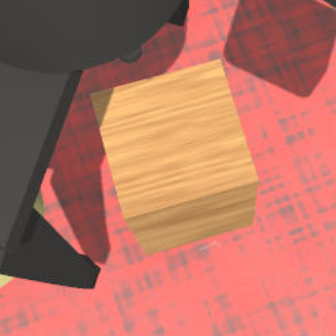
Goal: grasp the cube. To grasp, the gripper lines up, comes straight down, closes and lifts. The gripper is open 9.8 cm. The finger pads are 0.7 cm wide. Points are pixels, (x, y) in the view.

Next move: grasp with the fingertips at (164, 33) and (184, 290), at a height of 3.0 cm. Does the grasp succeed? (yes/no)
yes
